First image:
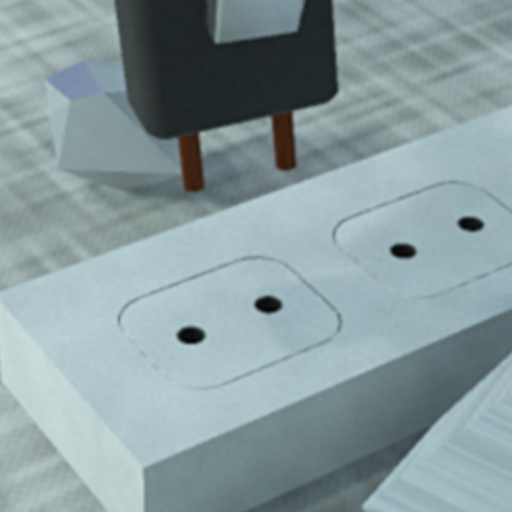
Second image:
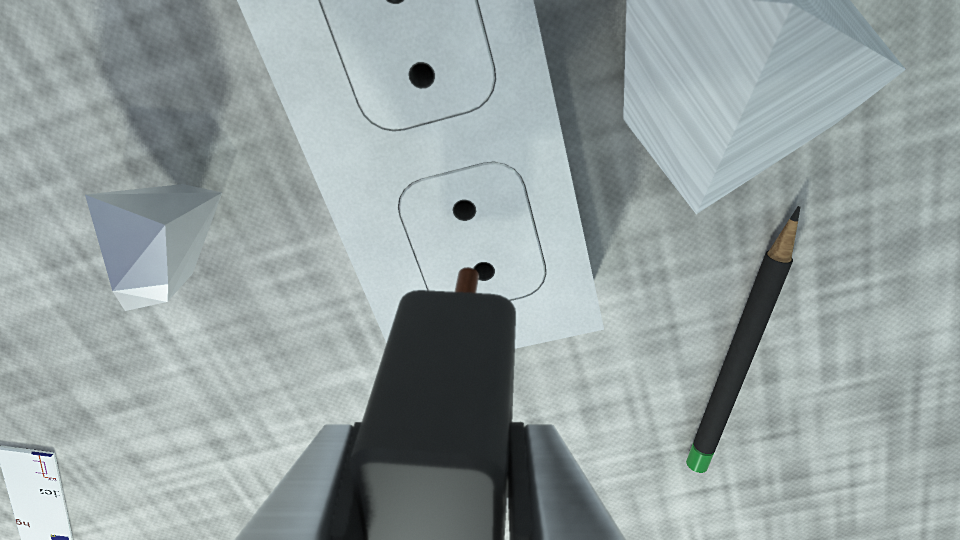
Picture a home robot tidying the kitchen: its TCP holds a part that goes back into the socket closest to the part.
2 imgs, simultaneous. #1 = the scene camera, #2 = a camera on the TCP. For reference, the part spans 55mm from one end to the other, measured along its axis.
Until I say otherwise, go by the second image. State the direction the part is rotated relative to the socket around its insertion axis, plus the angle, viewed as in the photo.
clockwise, 15°
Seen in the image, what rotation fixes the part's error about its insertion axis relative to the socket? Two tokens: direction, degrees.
anticlockwise 15
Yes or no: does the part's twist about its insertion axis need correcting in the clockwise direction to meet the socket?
No
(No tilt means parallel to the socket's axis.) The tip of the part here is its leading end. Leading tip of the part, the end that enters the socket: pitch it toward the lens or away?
Away
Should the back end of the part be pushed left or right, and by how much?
Right, 5°
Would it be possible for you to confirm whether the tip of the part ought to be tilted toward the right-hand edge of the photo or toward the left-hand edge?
It ought to be tilted toward the left-hand edge.
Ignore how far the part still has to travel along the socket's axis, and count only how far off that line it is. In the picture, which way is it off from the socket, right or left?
left
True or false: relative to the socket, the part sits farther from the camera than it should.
False
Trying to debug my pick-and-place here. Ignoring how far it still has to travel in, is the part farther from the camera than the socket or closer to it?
Closer
